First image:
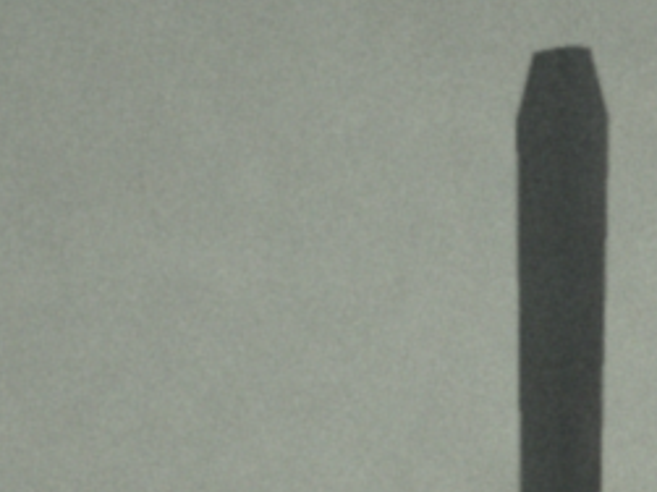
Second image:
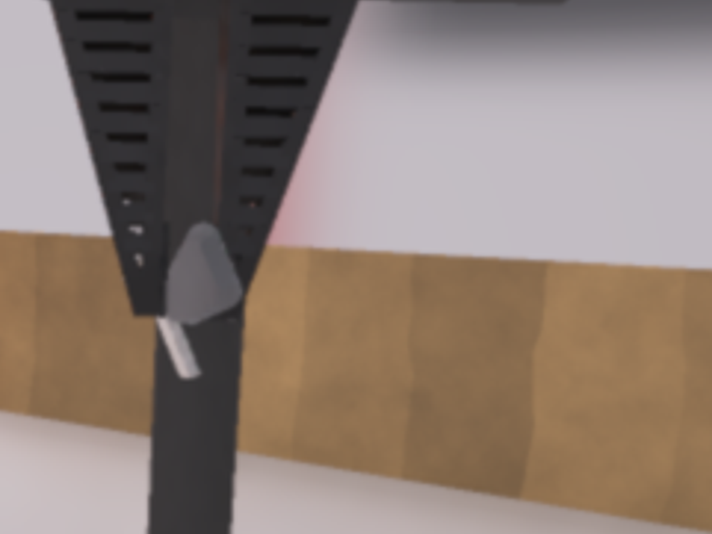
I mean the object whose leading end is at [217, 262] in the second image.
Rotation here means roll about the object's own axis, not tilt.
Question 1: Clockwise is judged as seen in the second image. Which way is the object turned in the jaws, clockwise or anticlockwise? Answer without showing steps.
anticlockwise
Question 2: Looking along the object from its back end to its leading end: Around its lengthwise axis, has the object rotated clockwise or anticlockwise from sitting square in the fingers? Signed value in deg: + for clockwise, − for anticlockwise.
25
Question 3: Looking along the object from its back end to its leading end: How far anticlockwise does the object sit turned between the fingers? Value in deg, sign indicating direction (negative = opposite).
-25
